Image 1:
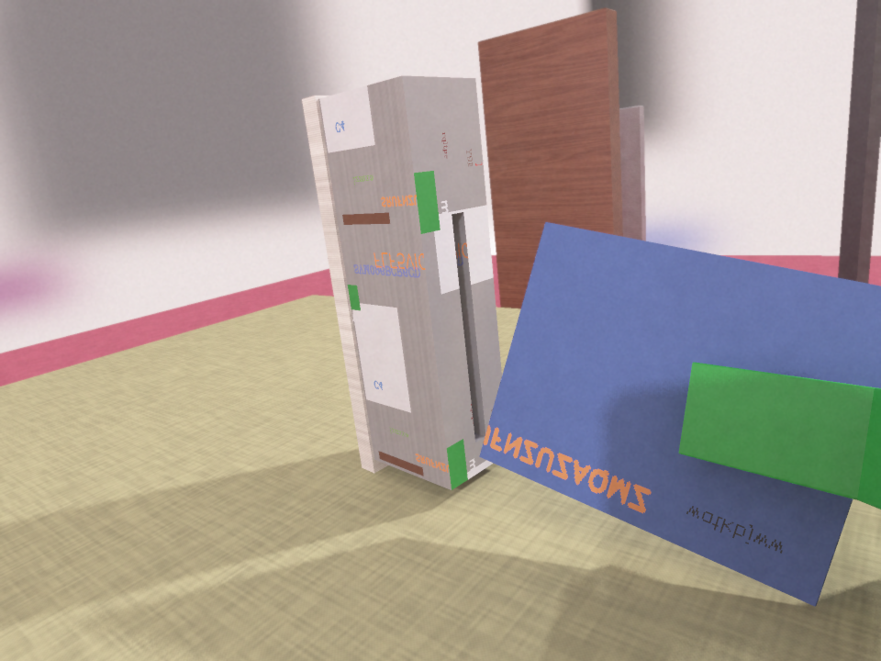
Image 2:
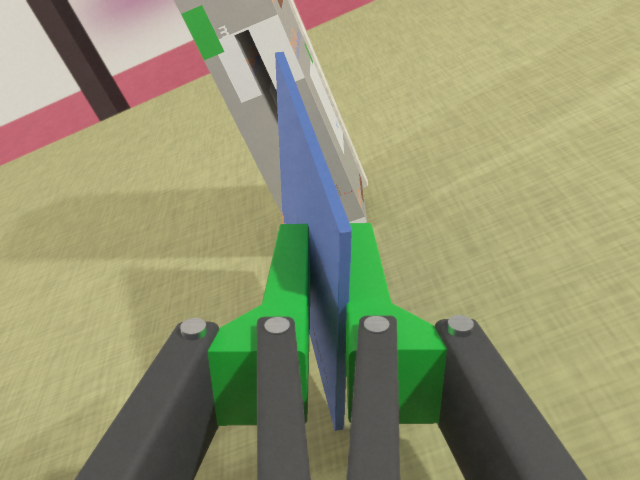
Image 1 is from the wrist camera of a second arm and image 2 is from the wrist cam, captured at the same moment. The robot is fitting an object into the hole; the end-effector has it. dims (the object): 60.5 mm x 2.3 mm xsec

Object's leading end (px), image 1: [513, 341]
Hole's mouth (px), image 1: [469, 332]
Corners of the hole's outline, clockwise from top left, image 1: [451, 214], [463, 211], [485, 436], [475, 442]
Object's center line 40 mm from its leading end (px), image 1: [675, 393]
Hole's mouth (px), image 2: [285, 128]
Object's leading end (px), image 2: [283, 150]
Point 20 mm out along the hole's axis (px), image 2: [282, 155]
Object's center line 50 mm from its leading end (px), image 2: [318, 264]
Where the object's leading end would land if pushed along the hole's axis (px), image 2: [285, 130]
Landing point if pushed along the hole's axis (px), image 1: [469, 335]
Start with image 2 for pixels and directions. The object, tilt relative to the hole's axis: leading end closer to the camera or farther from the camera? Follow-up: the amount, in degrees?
Closer, 7°
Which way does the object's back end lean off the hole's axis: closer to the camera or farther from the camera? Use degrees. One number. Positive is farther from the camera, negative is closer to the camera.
7
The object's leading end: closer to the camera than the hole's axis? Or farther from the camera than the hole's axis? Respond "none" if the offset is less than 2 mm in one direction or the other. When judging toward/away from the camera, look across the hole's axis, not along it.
none
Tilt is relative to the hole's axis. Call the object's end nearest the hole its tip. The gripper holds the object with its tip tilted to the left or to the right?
The tip is tilted to the left.
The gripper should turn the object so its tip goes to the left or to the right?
So the tip goes to the right.
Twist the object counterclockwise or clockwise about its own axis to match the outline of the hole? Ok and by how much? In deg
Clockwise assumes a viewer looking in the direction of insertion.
Counterclockwise, 21°
